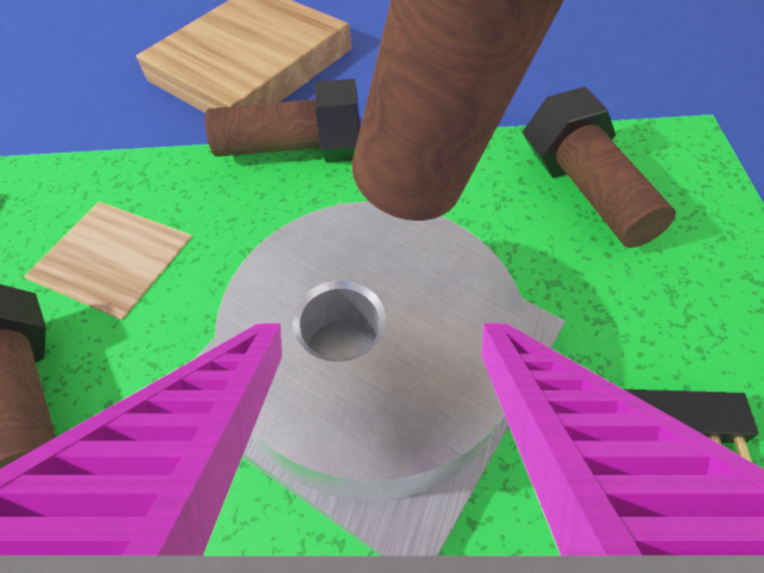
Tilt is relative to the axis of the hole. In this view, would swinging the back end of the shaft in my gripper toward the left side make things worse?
No

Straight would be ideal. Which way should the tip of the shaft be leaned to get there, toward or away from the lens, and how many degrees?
Toward the lens, 3°

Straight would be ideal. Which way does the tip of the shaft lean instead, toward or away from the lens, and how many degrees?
Away from the lens, 3°

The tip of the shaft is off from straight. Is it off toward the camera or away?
away

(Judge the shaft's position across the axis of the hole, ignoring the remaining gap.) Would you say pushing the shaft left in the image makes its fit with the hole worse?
No

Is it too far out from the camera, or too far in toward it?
Too far in toward the camera, 8.5 mm.
